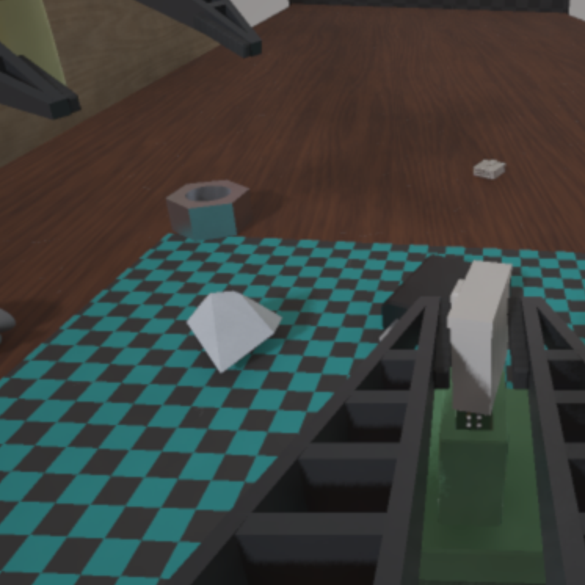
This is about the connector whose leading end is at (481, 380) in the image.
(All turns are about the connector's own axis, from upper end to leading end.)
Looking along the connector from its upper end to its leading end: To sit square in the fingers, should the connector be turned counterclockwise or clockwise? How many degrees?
12.3° counterclockwise
